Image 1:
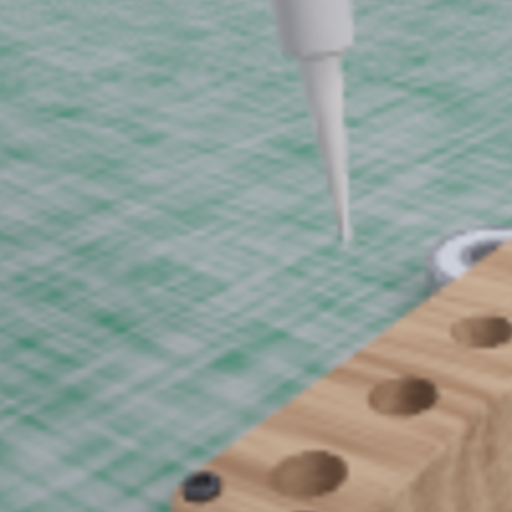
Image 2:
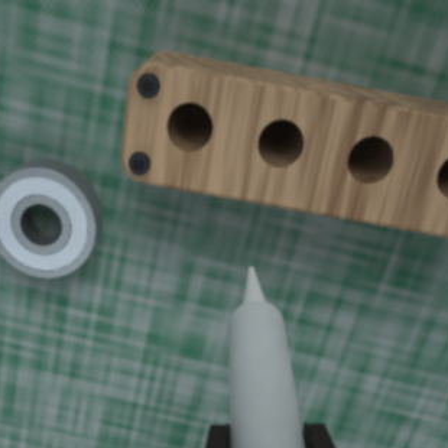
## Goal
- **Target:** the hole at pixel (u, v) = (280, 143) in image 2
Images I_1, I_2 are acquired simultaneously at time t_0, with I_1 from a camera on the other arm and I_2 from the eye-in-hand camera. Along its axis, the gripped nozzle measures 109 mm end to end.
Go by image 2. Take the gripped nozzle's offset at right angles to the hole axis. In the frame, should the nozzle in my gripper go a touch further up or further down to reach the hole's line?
up

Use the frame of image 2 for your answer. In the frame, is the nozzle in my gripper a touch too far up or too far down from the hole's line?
down

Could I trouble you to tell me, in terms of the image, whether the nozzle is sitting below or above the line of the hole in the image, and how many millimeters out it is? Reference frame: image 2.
Below, 31 mm

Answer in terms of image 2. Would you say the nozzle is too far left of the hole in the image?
Yes
